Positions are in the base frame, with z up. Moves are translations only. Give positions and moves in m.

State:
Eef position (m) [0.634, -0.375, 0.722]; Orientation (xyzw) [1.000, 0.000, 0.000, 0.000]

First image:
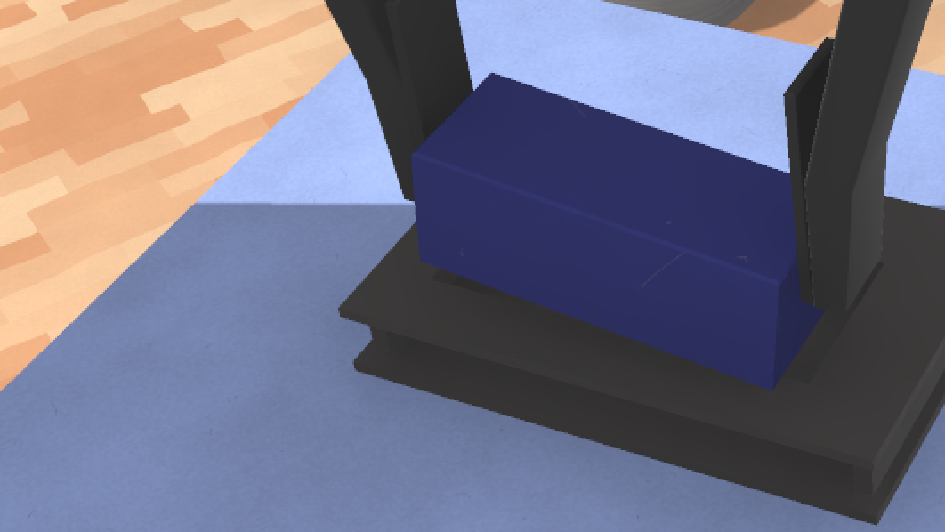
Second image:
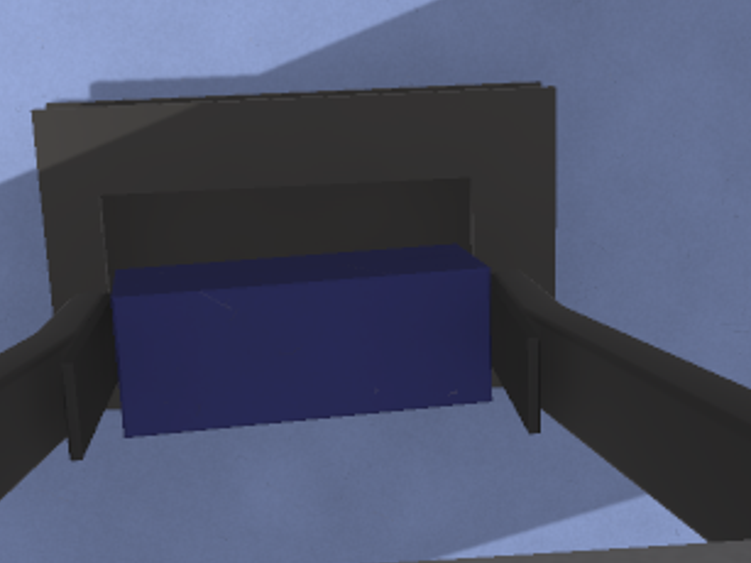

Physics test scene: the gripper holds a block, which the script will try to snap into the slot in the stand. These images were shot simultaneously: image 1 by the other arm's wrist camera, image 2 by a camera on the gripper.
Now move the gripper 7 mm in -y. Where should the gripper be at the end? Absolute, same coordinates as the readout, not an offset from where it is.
[0.634, -0.382, 0.722]

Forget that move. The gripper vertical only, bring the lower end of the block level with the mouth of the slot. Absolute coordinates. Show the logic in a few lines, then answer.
Now at [0.634, -0.375, 0.722]
Move by [0.000, 0.000, -0.005]
x: 0.634 + 0.000 = 0.634
y: -0.375 + 0.000 = -0.375
z: 0.722 - 0.005 = 0.717
Answer: [0.634, -0.375, 0.717]

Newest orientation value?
[1.000, 0.000, 0.000, 0.000]
